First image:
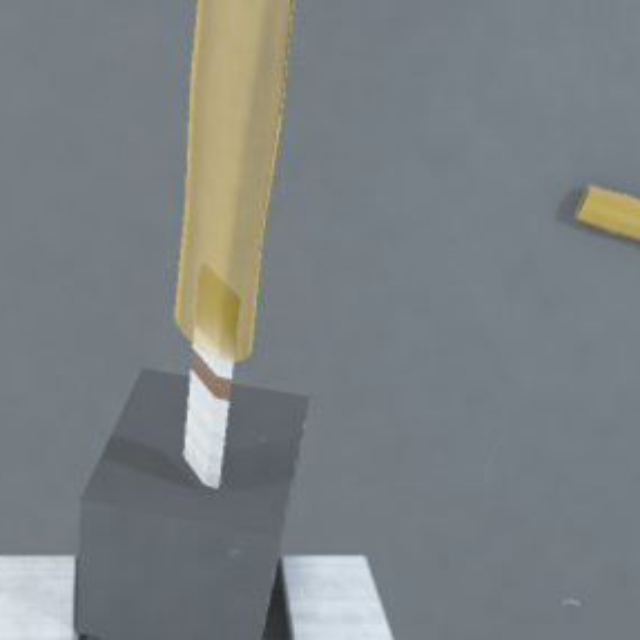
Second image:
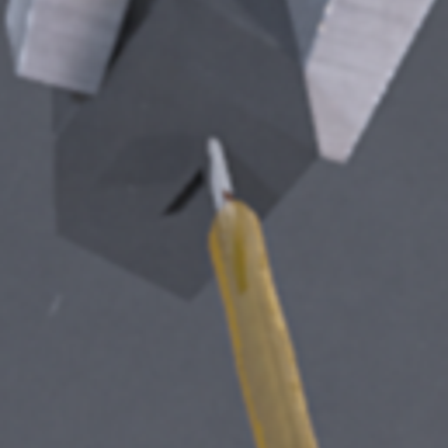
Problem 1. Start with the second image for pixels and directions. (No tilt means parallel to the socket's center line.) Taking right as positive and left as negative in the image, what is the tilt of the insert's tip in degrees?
-3°
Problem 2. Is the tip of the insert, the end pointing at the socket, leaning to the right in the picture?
No
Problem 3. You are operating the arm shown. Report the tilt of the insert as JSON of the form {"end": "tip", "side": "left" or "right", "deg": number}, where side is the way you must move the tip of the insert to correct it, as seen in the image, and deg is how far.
{"end": "tip", "side": "right", "deg": 3}
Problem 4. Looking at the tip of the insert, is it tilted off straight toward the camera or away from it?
Away
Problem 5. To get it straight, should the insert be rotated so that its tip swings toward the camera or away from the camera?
Toward the camera
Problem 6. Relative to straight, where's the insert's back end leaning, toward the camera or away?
It's leaning toward the camera.
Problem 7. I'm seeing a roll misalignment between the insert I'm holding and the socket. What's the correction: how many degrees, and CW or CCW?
38° CW
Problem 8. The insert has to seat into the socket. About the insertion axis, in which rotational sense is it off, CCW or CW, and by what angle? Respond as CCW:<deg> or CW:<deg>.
CCW:38
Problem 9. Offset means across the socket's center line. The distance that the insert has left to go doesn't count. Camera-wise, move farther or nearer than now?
Farther
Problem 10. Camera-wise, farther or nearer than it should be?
Nearer
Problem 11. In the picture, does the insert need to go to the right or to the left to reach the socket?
It needs to go to the left.
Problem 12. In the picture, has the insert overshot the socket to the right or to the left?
It has overshot to the right.
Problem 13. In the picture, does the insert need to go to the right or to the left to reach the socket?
It needs to go to the left.
